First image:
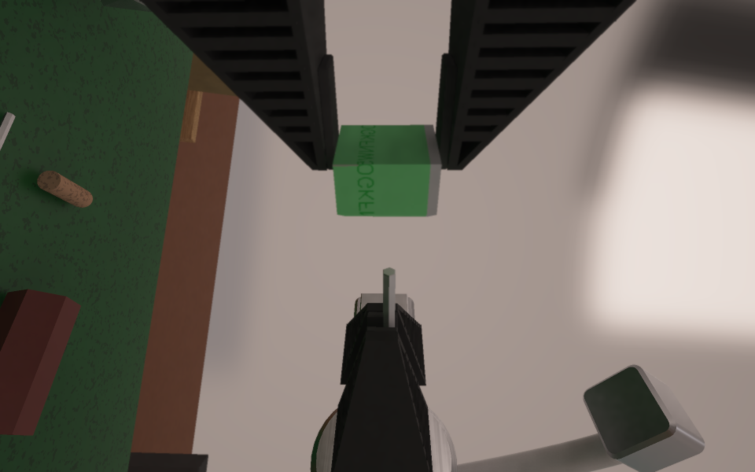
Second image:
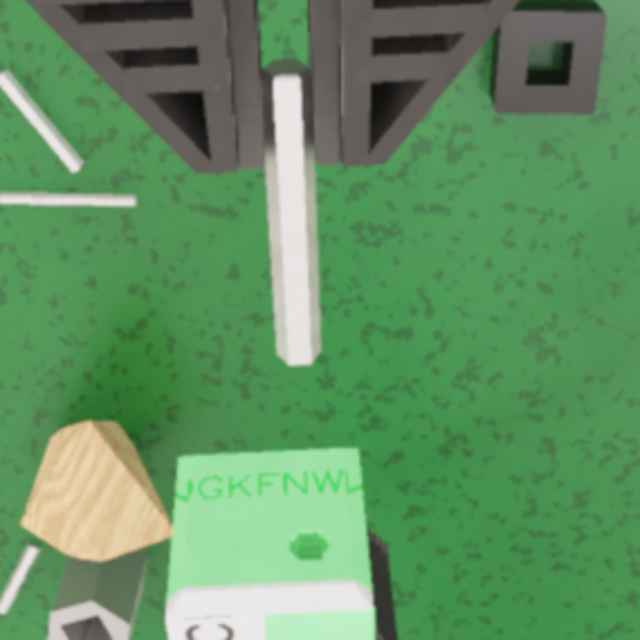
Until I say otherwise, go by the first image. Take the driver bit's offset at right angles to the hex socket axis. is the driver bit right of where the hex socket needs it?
no
